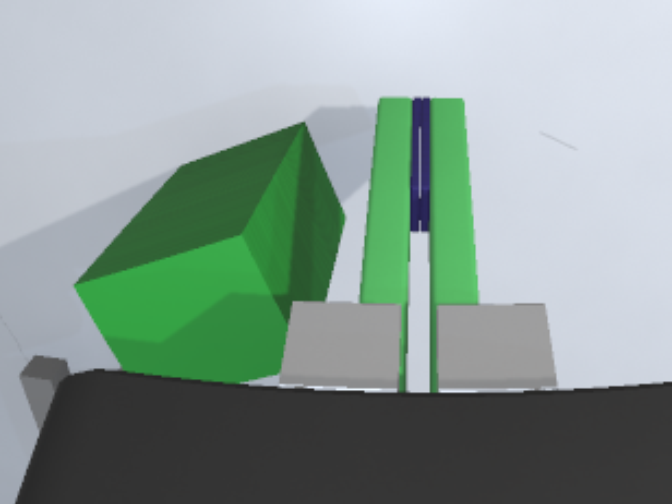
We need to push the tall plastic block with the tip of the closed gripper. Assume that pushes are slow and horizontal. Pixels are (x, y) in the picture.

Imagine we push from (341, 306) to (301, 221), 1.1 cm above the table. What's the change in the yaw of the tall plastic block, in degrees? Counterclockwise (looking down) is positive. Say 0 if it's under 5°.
15
